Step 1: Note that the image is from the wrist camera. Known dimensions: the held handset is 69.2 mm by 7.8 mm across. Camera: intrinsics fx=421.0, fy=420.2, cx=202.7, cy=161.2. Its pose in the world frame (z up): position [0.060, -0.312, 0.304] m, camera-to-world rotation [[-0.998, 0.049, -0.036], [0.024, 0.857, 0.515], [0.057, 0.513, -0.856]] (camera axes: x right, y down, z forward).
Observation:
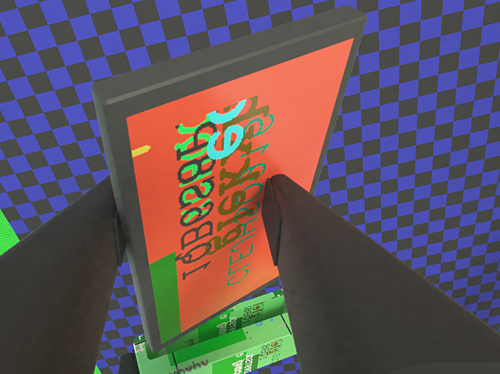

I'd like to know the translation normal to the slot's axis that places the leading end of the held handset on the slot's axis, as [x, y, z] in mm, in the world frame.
[0.0, 0.0, 0.1]
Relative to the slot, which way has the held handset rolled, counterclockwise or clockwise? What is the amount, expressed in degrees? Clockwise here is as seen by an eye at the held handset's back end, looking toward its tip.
counterclockwise, 11.8°
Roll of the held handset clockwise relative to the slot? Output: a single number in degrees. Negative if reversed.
-11.8
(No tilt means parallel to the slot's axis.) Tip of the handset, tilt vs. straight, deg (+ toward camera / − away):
-5.3°
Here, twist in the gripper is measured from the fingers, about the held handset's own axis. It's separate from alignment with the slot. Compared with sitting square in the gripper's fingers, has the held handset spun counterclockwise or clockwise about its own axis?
counterclockwise
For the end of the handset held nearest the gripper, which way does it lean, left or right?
right
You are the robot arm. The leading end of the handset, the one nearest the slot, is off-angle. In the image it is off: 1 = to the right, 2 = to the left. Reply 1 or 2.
2
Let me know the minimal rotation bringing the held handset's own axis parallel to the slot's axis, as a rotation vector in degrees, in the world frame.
[5, 0, 1]
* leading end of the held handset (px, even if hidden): (222, 303)
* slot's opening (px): (221, 325)
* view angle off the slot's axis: 28.9°
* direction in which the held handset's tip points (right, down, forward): [-0.01, 0.70, 0.71]
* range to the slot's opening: 20.4 cm
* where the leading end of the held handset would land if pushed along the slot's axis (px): (221, 325)
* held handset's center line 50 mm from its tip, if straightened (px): (224, 224)
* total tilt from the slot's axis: 5.5°
